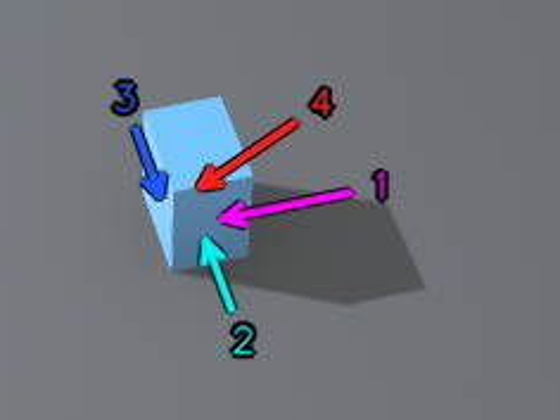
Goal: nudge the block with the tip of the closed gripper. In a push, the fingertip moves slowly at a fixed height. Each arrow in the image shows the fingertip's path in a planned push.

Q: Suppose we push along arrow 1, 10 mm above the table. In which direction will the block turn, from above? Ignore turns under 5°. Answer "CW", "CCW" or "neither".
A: CW
